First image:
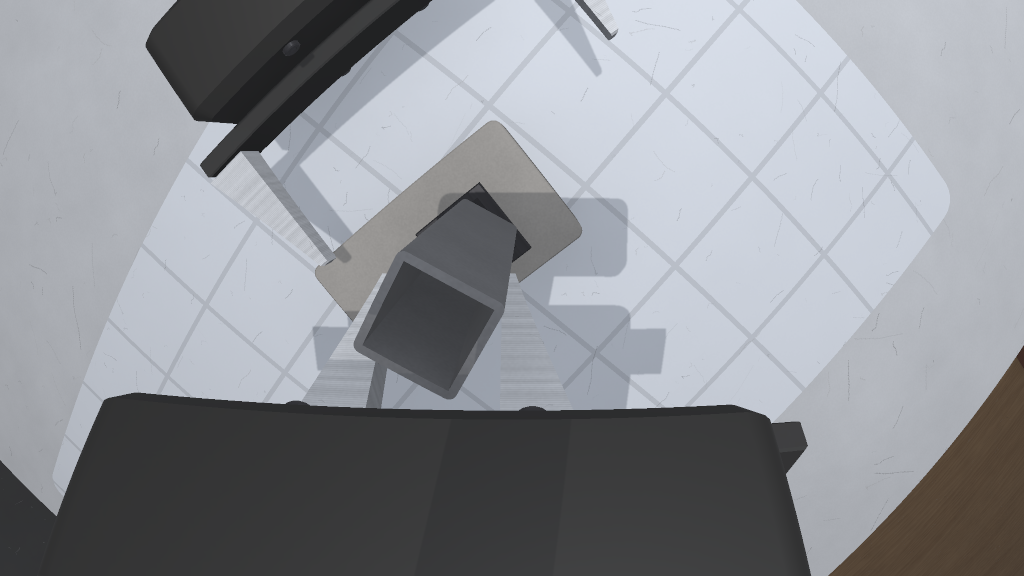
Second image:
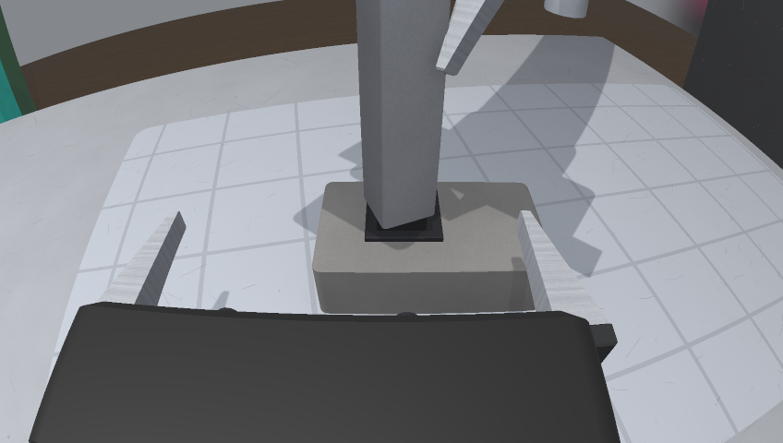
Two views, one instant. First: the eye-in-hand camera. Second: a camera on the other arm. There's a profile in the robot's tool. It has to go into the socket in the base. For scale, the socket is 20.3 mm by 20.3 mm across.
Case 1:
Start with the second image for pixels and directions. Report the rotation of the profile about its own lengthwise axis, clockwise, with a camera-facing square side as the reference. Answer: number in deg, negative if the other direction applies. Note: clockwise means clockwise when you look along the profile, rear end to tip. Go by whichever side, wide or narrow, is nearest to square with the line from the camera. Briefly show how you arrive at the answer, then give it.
Across its tip, its midline runs from (372, 211) to (423, 197)
Square to the camera, that would run from (370, 204) to (426, 205)
So it's rolled about 24° counterclockwise
=> -24

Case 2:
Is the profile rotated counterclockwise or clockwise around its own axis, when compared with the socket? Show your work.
Across its tip, its midline runs from (372, 211) to (423, 197)
Matched to the socket, that would run from (370, 204) to (426, 204)
So it's rolled about 23° counterclockwise
=> Counterclockwise

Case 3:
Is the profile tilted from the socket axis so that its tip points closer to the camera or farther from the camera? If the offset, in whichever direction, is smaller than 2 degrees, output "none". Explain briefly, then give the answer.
If it were straight, the profile would be seen about 49° from end-on
It's seen about 49° from end-on
Its rear end leans 49 - 49 = 0°
=> none

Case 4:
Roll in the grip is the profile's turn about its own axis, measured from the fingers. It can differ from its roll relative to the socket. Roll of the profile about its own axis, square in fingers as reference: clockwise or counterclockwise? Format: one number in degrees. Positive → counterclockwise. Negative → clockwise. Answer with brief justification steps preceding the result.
Across its tip, its midline runs from (372, 211) to (423, 197)
Square in the fingers, that would run from (381, 219) to (414, 191)
So it's rolled about 29° clockwise
=> -29
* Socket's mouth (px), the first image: (472, 241)
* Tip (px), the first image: (476, 239)
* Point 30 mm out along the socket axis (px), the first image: (461, 259)
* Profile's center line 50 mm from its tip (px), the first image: (456, 274)
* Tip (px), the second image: (398, 204)
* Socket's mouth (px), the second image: (403, 211)
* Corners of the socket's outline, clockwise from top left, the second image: (375, 193), (429, 193), (433, 230), (374, 230)
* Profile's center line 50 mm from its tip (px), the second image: (400, 75)
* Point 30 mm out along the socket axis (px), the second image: (405, 141)
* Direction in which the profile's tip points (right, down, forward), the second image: [0.00, 0.73, 0.68]
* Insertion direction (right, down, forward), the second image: [0.00, 0.73, 0.68]
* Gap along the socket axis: 3.1 mm
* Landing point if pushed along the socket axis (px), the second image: (398, 211)
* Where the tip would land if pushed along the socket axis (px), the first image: (476, 237)
